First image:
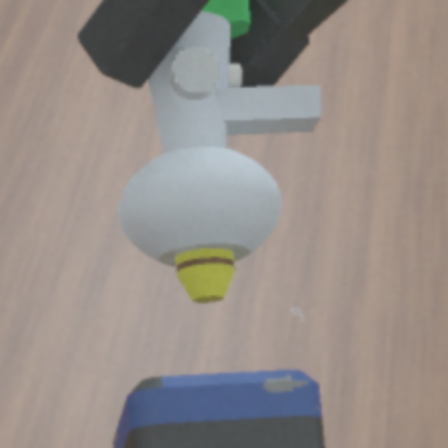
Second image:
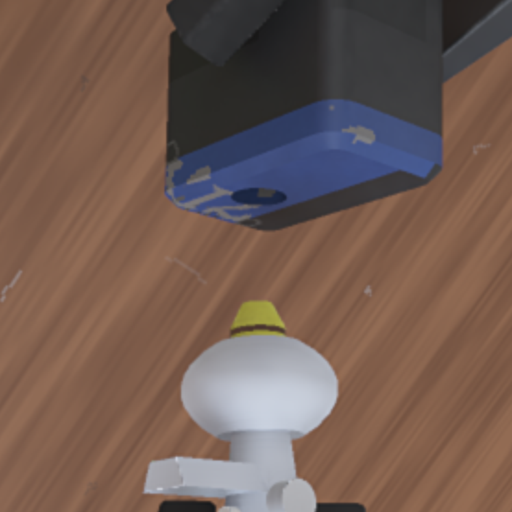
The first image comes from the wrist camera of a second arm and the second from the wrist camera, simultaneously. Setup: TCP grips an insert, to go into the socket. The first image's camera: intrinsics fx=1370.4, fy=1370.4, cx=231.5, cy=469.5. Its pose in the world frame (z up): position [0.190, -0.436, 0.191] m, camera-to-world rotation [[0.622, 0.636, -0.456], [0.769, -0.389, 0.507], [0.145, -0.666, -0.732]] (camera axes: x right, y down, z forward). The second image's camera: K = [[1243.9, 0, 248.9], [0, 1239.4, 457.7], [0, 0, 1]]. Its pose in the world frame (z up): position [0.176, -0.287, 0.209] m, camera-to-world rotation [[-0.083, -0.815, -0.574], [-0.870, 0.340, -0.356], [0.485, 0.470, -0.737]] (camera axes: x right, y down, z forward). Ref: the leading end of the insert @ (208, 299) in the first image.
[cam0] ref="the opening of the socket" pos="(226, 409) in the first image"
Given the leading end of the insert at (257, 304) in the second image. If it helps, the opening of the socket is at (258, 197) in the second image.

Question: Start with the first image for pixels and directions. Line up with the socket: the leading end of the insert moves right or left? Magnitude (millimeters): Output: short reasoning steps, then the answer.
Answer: Leading end at (208, 299), socket at (226, 409)
Gap along the axis ≈ 13.4 mm
Pushed straight in, it lands at (217, 411)
Its miss has a component of 9.1 px left
Scale that way ≈ 8.64 px/mm
Offset = 9.1 / 8.64 = 1.1 mm
Answer: 1.1 mm right
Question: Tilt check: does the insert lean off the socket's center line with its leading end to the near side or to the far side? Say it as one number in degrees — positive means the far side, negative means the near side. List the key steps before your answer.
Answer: Leading end at (208, 299)
30 mm back along its center line: (186, 53)
If it were straight, that would be at (187, 59)
The difference has a component of 6.4 px to the near side
At about 3.73 px/mm, that's 6.4 / 3.73 = 1.7 mm
Its rear end leans asin(1.7 / 30) = 3° that way, so its leading end points to the far side
Answer: 3
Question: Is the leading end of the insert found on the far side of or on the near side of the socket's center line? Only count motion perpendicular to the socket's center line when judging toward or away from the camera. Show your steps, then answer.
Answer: The first image: leading end at (208, 299), socket at (226, 409)
The second image: leading end at (257, 304), socket at (258, 197)
Let g be the gap along the axis, d the offset away from the first image's camera, and s the offset to the right in the first image
s ≈ -1.1 mm
In the first image it looks 13.0 mm out along the axis: 0.98 g - 0.19 d = 13.0
In the second image it looks 0.1 mm across the axis (right is positive): -0.76 d - 0.65 s = 0.1
Solving: g = 13.4 mm, d = 0.8 mm
Answer: Far side
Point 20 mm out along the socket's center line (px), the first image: (212, 242)
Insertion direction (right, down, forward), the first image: [0.08, 0.99, -0.15]
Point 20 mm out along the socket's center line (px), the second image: (255, 354)
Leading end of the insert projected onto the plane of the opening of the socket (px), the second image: (259, 200)
